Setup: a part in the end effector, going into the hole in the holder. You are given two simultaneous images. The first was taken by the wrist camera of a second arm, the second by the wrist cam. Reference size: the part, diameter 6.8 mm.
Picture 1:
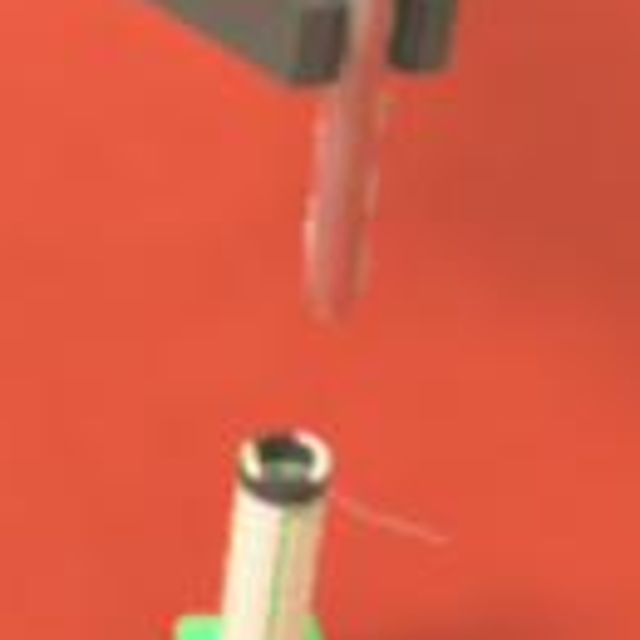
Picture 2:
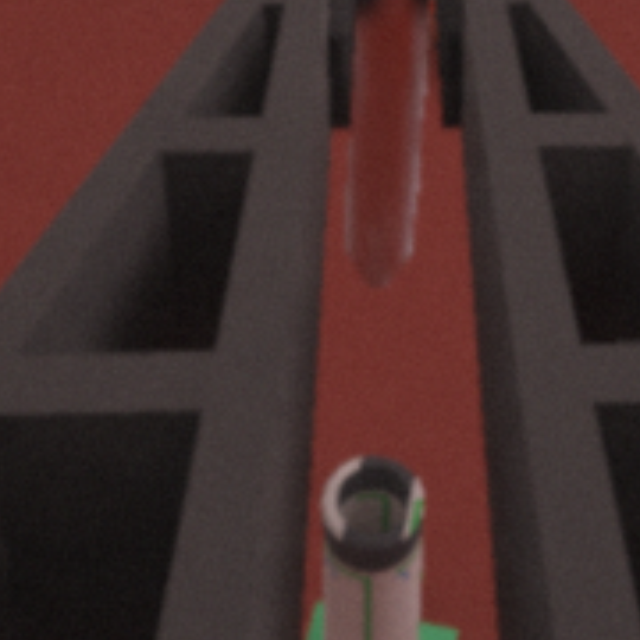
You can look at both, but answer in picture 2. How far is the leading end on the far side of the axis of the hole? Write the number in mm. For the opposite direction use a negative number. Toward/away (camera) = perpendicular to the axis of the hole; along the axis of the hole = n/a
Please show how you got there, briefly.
Picture 2: leading end at (376, 276), hole at (372, 498)
Picture 1: leading end at (330, 311), hole at (286, 455)
Let g be the gap along the axis, d the offset away from picture 2's camera, and s the offset to the right in picture 2
s ≈ 0.2 mm
In picture 2 it looks 19.5 mm out along the axis: 0.59 g + 0.81 d = 19.5
In picture 1 it looks 16.7 mm out along the axis: 0.8 g - 0.52 d - 0.29 s = 16.7
Solving: g = 24.8 mm, d = 6.0 mm
Answer: 6.0

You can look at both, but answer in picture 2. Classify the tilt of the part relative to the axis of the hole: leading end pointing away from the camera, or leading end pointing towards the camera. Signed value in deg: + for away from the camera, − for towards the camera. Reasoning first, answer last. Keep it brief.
If it were straight, the part would be seen about 45° from end-on
It's seen about 45° from end-on
Its back end leans 45 - 45 = 0°
Answer: 0

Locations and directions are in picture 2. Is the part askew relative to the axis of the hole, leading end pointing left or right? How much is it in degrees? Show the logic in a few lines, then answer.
Leading end at (376, 276)
30 mm back along its center line: (391, 25)
If it were straight, that would be at (379, 25)
The difference has a component of 12.0 px right
At about 10.95 px/mm, that's 12.0 / 10.95 = 1.1 mm
Its back end leans asin(1.1 / 30) = 2° that way, so its leading end points left
Answer: left, 2°
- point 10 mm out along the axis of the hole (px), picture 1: (295, 388)
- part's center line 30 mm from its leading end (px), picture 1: (356, 74)
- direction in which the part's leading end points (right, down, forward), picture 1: [-0.03, 0.70, 0.71]
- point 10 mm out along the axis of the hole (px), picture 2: (373, 431)
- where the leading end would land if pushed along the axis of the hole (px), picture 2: (374, 447)
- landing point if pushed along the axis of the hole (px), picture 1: (305, 485)
